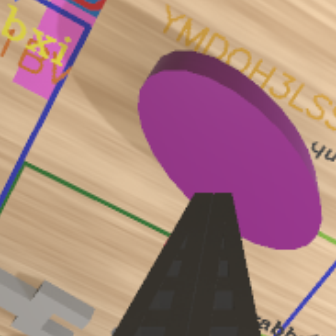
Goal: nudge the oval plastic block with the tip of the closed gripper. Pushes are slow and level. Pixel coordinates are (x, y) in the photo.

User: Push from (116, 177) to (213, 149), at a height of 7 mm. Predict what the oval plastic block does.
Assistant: It slides along with almost no turn.

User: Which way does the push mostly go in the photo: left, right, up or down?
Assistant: right
